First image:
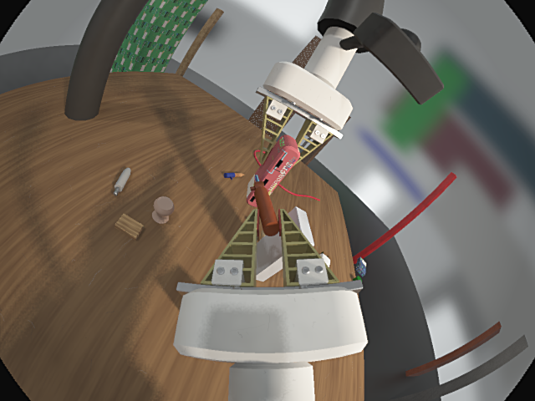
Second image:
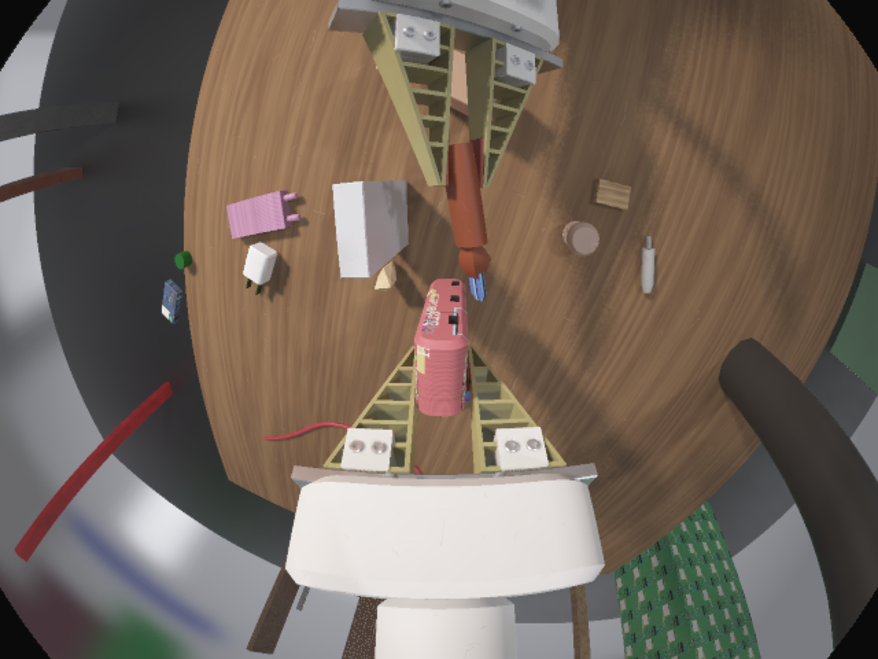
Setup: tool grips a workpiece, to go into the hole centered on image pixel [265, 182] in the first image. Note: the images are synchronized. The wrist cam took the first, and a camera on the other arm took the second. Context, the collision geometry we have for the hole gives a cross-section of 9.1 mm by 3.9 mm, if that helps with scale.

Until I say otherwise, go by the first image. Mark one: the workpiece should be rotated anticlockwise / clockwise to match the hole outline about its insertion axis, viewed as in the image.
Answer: clockwise

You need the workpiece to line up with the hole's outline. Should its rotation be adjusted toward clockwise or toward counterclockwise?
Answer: It should be adjusted toward clockwise.

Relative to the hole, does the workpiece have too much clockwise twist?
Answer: No.

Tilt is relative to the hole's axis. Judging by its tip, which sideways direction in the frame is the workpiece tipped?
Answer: Left

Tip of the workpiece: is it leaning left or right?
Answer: Left.

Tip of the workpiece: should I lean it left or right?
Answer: Right.

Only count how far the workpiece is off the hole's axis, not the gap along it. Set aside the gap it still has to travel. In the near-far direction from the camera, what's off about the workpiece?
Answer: It's too near the camera.

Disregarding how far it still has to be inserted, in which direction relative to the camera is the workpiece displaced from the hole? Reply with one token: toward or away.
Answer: toward

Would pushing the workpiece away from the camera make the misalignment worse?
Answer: No

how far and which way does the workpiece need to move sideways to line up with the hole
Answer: 9.7 mm right

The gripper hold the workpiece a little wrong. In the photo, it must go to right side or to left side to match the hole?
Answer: Right side

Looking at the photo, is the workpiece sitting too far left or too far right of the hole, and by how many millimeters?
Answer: Too far left, 9.7 mm
